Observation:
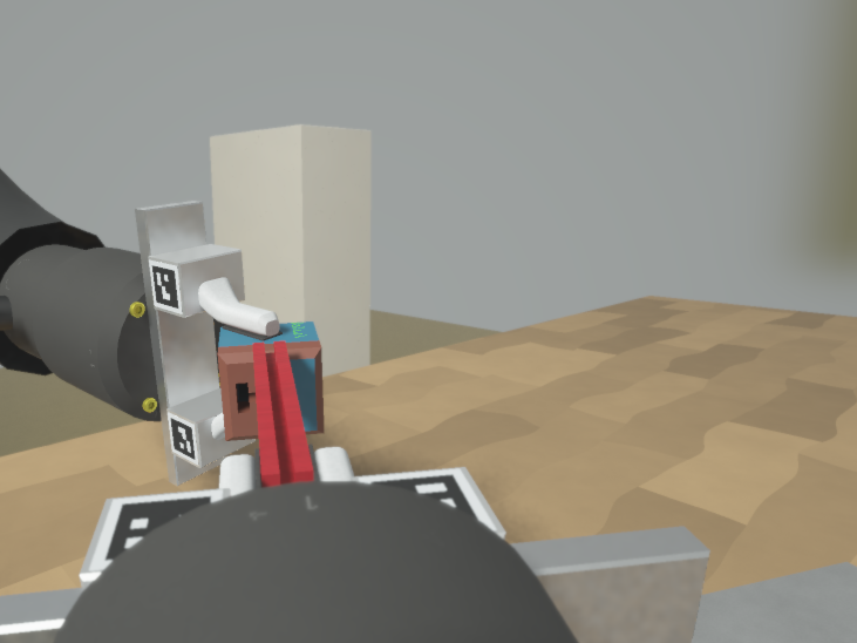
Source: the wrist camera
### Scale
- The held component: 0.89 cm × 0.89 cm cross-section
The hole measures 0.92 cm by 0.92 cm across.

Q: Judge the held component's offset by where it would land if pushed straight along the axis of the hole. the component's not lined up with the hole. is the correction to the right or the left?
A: to the left
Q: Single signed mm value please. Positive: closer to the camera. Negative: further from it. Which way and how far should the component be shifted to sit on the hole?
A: -12.6
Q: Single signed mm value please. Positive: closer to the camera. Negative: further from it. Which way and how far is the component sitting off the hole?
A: 12.6
